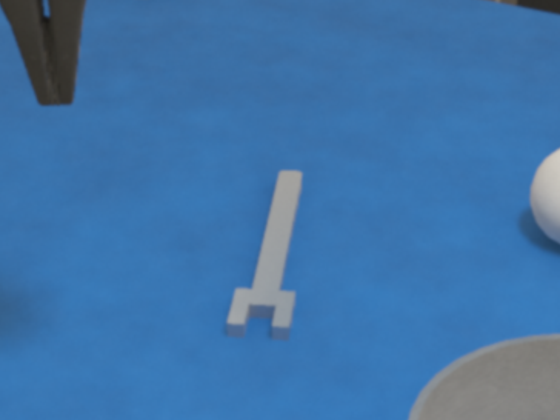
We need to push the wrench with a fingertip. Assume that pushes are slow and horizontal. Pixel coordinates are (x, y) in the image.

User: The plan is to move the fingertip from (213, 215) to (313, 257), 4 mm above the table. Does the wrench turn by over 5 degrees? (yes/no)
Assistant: yes
